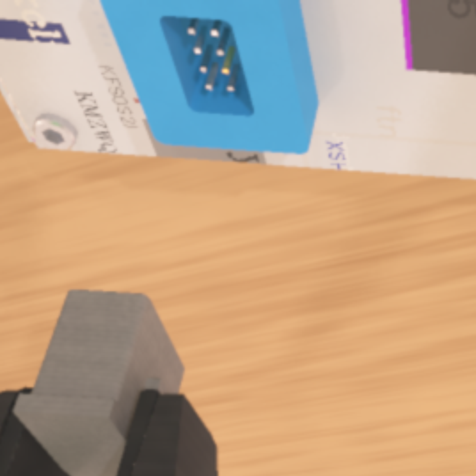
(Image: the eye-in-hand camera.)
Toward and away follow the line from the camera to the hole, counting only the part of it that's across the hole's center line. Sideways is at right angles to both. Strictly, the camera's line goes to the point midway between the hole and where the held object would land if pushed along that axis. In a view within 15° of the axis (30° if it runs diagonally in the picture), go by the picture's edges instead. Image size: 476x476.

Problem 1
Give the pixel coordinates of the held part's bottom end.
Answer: x=130, y=330
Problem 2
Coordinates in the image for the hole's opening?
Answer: x=209, y=68
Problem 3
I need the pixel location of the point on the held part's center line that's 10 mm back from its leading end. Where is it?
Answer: x=106, y=408
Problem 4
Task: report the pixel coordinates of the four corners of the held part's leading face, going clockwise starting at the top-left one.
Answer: x=65, y=286, x=148, y=292, x=187, y=369, x=114, y=365
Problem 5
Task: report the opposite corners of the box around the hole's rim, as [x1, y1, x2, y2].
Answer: [157, 15, 255, 116]
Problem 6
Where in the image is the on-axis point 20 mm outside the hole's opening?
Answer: x=175, y=178
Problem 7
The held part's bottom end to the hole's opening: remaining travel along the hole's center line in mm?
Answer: 43 mm
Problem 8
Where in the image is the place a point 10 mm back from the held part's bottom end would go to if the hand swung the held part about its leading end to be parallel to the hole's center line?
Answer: x=106, y=408
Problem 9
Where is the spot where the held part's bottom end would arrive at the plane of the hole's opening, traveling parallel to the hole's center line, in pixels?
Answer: x=211, y=69
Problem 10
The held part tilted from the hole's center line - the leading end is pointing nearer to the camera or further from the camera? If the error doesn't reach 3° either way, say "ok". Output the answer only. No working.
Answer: ok
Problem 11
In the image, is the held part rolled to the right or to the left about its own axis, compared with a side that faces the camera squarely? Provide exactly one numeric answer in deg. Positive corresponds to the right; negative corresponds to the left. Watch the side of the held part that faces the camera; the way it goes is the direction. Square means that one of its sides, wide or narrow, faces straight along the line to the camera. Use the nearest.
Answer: -26
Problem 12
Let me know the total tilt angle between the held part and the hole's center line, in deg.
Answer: 0°
